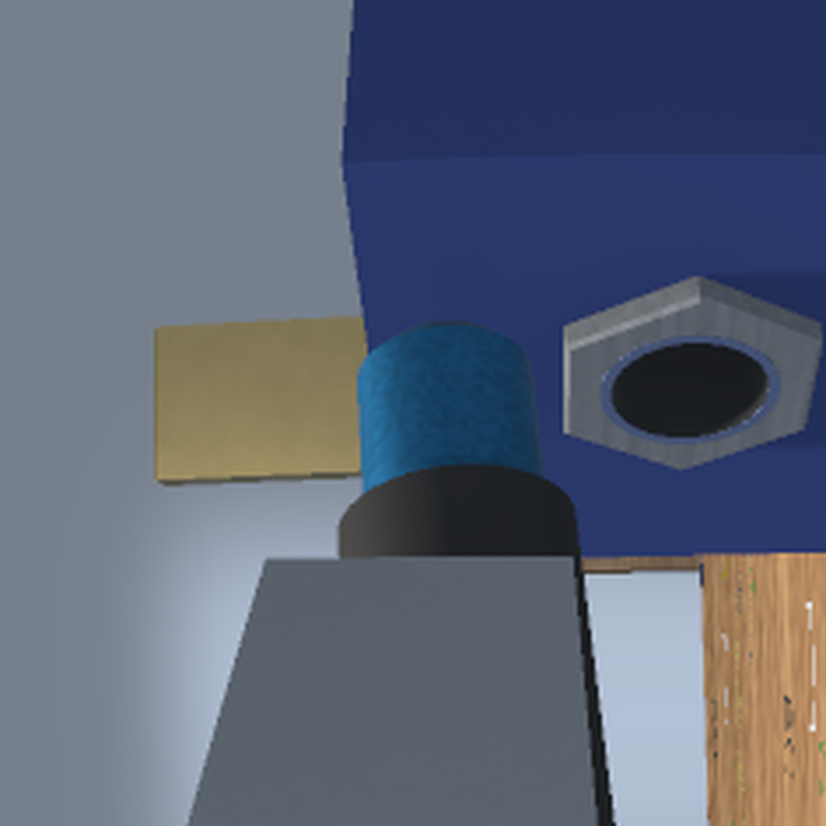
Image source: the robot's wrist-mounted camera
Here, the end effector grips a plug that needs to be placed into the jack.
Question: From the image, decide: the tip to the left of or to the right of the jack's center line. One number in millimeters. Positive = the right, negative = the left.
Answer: -18
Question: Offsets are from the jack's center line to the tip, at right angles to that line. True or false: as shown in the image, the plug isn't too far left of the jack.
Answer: False
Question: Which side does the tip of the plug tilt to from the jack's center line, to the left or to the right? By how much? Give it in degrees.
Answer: left, 4°
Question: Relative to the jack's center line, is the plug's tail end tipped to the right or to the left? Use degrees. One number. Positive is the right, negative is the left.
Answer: 4
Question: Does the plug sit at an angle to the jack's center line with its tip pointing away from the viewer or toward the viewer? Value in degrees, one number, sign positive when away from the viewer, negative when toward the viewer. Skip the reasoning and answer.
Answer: -2
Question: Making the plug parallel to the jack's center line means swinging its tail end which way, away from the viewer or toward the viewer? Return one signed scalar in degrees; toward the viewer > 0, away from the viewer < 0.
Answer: 2
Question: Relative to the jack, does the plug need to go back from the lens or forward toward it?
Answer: Back from the lens, 14 mm.
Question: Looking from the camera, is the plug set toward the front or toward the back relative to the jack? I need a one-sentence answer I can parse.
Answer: It is set toward the front.
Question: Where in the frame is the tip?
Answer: (442, 357)
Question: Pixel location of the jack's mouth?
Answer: (690, 391)
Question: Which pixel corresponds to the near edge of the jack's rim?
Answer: (692, 342)
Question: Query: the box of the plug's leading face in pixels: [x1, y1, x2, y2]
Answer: [382, 320, 502, 392]
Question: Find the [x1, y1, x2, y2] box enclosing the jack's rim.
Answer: [611, 342, 769, 437]
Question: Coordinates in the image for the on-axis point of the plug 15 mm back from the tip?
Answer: (458, 542)
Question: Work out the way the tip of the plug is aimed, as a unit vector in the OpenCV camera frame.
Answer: [-0.11, -0.91, 0.40]
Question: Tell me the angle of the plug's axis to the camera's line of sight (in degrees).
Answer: 54°
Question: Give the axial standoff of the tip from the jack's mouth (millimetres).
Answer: 6 mm
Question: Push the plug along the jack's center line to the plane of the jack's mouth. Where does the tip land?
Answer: (443, 287)
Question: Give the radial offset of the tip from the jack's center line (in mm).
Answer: 23 mm
